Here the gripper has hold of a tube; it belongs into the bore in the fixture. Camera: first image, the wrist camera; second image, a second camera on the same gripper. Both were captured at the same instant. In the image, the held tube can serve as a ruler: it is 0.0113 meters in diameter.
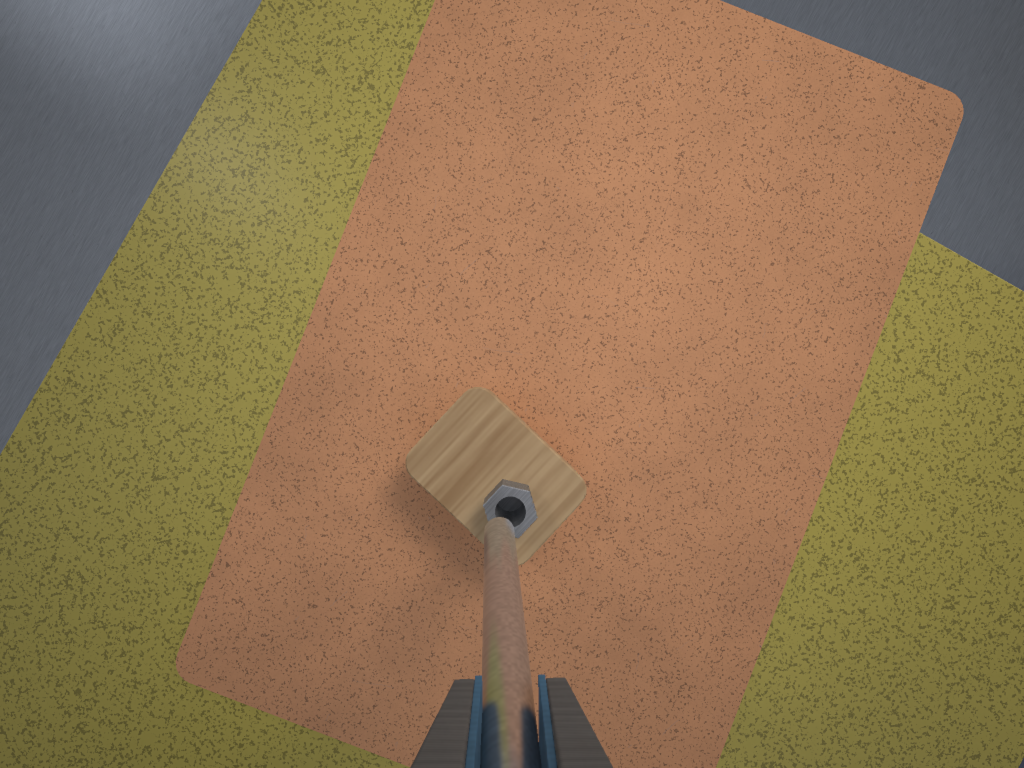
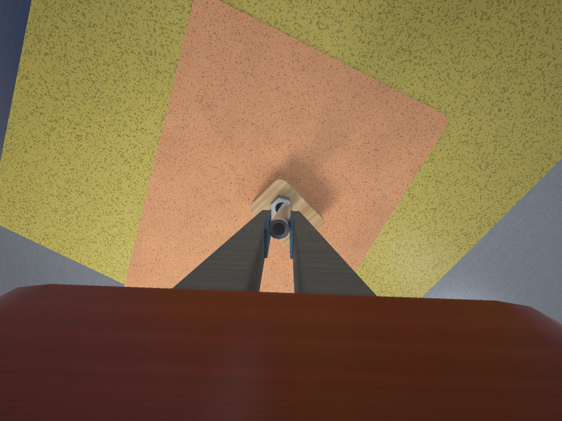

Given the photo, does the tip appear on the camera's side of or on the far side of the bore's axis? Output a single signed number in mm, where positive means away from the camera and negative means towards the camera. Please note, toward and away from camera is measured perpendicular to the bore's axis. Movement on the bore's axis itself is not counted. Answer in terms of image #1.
+4

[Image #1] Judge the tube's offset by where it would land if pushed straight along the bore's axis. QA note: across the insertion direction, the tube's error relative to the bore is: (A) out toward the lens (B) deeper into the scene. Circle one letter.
B

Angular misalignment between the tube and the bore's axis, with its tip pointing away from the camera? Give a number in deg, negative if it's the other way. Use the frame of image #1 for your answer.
-12

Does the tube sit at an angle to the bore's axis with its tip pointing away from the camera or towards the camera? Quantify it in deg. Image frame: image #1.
towards, 12 degrees

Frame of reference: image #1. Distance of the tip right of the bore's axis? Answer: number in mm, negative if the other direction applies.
-4

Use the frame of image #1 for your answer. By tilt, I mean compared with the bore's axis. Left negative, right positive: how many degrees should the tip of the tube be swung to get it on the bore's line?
3°

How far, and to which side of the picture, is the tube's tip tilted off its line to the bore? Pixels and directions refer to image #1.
3° to the left
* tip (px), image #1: (499, 530)
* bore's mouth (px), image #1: (510, 512)
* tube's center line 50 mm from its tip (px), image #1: (504, 630)
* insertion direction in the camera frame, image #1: [-0.01, 0.01, 1.00]
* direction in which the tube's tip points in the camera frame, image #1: [-0.05, -0.20, 0.98]
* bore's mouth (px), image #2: (281, 208)
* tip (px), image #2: (285, 209)
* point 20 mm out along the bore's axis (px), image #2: (281, 215)
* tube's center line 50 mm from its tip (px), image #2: (283, 216)
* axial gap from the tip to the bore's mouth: 12 mm
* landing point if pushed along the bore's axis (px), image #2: (286, 205)
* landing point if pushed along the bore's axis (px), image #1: (499, 520)

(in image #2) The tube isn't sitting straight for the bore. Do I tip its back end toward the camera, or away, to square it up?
Away

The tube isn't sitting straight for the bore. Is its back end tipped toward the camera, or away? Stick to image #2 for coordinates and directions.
Toward

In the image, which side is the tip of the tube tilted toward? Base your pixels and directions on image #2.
Right
